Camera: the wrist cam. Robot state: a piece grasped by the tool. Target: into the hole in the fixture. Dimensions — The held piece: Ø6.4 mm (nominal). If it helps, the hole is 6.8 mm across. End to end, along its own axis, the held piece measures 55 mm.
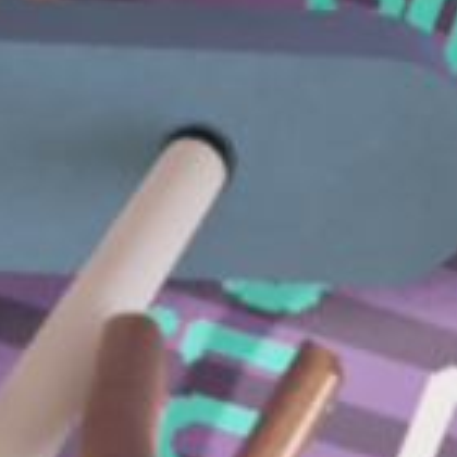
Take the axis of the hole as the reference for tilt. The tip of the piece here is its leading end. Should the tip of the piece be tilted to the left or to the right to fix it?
The tip should be tilted to the left.

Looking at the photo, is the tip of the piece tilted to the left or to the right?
To the right.

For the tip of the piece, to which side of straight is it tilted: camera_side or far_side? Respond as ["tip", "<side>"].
["tip", "camera_side"]

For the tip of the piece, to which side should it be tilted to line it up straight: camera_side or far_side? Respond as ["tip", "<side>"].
["tip", "far_side"]
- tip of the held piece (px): (192,168)
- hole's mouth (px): (194,161)
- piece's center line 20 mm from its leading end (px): (120,280)
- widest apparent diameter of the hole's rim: 70 px
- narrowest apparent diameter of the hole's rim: 66 px
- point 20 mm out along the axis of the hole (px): (183,223)
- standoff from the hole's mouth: 3 mm
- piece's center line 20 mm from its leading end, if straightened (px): (182,232)
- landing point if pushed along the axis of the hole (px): (194,161)
